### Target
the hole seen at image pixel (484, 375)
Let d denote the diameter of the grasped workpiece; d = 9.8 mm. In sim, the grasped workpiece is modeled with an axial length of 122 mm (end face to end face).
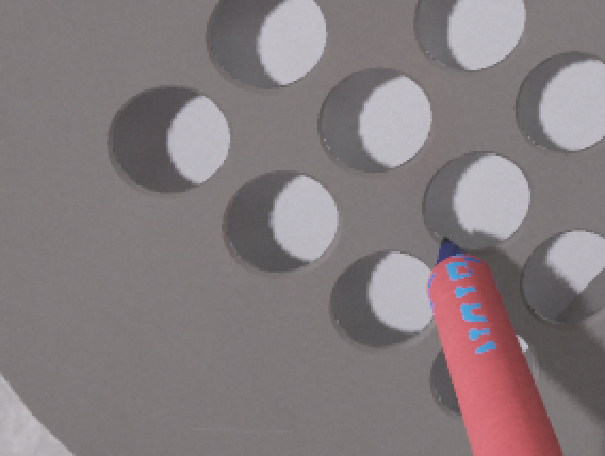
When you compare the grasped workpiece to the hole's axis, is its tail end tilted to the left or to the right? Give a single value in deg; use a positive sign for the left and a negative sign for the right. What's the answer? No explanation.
-1
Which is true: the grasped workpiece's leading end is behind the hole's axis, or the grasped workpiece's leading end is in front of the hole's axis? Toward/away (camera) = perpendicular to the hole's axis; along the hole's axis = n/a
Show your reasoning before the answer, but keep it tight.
Leading end at (445, 239), hole at (484, 375)
Gap along the axis ≈ 0.2 mm
Pushed straight in, it lands at (444, 239)
Its miss has a component of 141.7 px toward the viewer
Scale that way ≈ 5.62 px/mm
Offset = 141.7 / 5.62 = 25.2 mm
=> In front
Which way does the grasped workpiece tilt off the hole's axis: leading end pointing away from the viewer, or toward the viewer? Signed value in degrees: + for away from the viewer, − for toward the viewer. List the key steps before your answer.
Leading end at (445, 239)
50 mm back along its center line: (499, 400)
If it were straight, that would be at (495, 410)
The difference has a component of 8.2 px toward the viewer
At about 7.01 px/mm, that's 8.2 / 7.01 = 1.2 mm
Its tail end leans asin(1.2 / 50) = 1° that way, so its leading end points away from the viewer
=> 1
